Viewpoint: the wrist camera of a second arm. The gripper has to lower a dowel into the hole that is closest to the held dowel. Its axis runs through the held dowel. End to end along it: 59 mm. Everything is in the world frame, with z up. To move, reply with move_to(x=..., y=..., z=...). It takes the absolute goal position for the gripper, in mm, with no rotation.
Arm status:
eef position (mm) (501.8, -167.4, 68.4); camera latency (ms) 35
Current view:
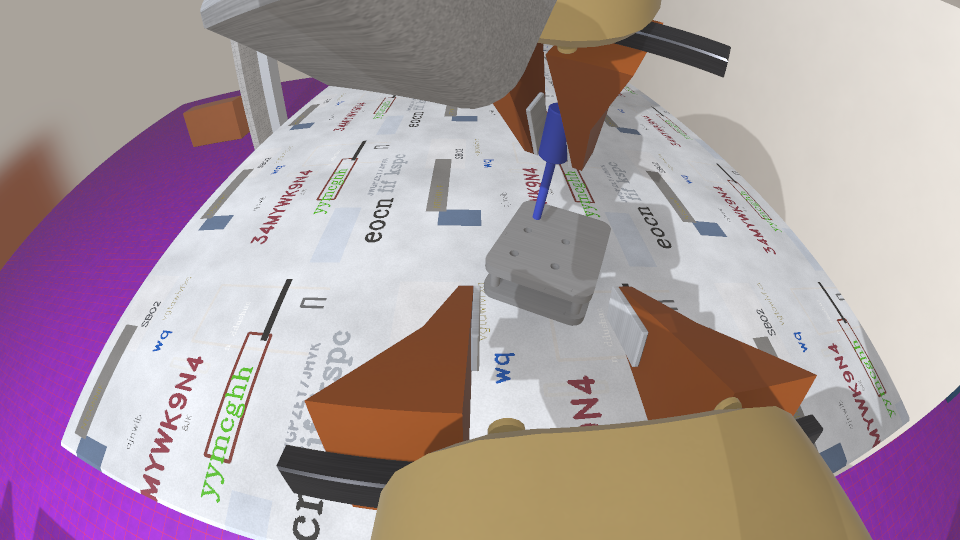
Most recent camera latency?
35 ms
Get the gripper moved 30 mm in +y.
move_to(x=501.8, y=-137.4, z=68.4)
